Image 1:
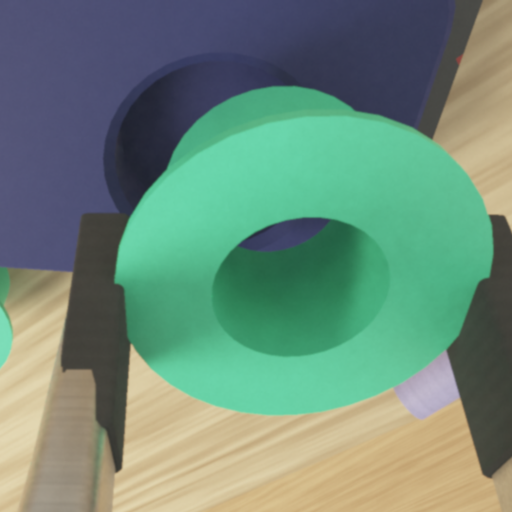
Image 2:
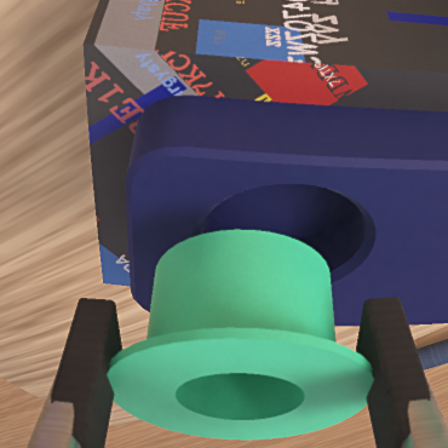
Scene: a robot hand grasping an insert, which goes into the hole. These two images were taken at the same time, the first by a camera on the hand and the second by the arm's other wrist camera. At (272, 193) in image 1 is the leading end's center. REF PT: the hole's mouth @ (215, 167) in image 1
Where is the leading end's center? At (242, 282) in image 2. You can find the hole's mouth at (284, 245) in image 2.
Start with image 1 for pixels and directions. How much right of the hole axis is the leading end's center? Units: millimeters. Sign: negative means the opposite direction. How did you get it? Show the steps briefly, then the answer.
Leading end at (272, 193), hole at (215, 167)
Gap along the axis ≈ 10.2 mm
Pushed straight in, it lands at (265, 166)
Its miss has a component of 49.8 px right
Scale that way ≈ 5.49 px/mm
Offset = 49.8 / 5.49 = 9.1 mm
Answer: 9.1

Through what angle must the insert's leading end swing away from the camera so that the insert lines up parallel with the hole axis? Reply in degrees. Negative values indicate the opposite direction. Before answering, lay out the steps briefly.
Leading end at (272, 193)
20 mm back along its center line: (291, 261)
If it were straight, that would be at (289, 261)
The difference has a component of 0.4 px away from the camera
At about 5.54 px/mm, that's 0.4 / 5.54 = 0.1 mm
Its rear end leans asin(0.1 / 20) = 0° that way
Answer: 0

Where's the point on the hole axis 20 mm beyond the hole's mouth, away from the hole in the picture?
(221, 224)

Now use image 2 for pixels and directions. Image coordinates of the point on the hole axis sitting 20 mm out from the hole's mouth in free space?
(288, 321)

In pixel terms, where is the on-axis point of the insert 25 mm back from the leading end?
(240, 387)

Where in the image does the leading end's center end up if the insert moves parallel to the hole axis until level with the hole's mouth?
(242, 245)
